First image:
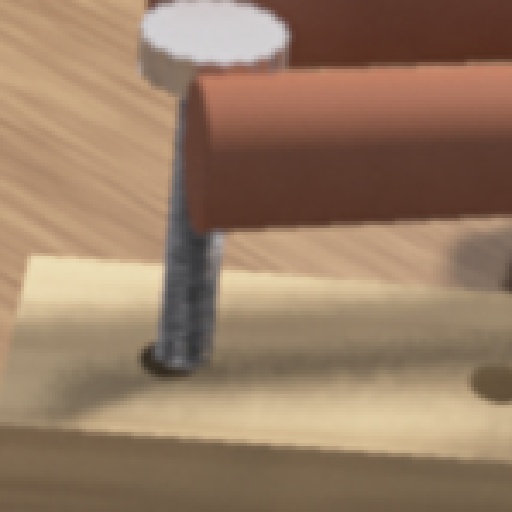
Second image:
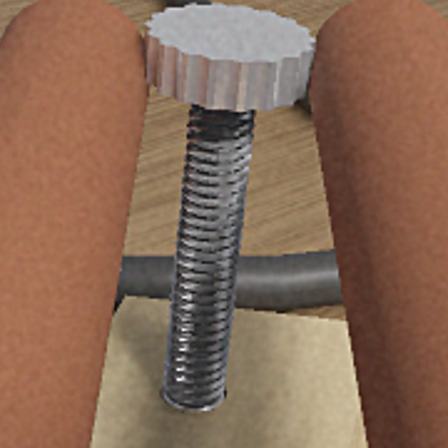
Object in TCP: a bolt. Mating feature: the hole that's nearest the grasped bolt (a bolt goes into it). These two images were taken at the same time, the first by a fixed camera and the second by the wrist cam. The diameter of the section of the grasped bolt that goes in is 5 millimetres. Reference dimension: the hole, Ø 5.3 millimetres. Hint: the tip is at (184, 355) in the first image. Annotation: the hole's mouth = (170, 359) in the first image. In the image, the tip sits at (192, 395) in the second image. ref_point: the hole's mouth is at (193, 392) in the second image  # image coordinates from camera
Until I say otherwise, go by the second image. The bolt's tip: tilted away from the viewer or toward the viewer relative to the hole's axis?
away
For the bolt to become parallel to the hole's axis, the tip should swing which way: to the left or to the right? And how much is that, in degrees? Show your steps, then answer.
Tip at (192, 395)
30 mm back along its center line: (230, 37)
If it were straight, that would be at (188, 31)
The difference has a component of 40.8 px to the right
At about 14.13 px/mm, that's 40.8 / 14.13 = 2.9 mm
Its top leans asin(2.9 / 30) = 6° that way, so its tip points to the left
So: right, 6 deg
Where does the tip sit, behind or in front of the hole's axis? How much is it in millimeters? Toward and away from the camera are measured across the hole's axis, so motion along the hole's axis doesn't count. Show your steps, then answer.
The second image: tip at (192, 395), hole at (193, 392)
The first image: tip at (184, 355), hole at (170, 359)
Let g be the gap along the axis, d the offset away from the second image's camera, and s the offset to the right in the second image
s ≈ -0.1 mm
In the second image it looks -0.3 mm out along the axis: 0.84 g + 0.55 d = -0.3
In the first image it looks 1.1 mm across the axis (right is positive): -0.98 d - 0.22 s = 1.1
Solving: g = 0.4 mm, d = -1.1 mm
So: in front, 1.1 mm
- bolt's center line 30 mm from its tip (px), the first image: (213, 35)
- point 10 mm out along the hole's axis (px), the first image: (178, 263)
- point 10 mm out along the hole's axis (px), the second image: (192, 279)
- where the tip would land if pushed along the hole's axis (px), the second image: (192, 399)
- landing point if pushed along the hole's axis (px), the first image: (183, 358)
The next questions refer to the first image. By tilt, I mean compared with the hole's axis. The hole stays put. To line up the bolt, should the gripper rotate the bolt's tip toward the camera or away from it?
Rotate the tip 6° away from the camera.
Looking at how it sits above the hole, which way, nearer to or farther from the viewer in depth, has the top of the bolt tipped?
Away from the viewer
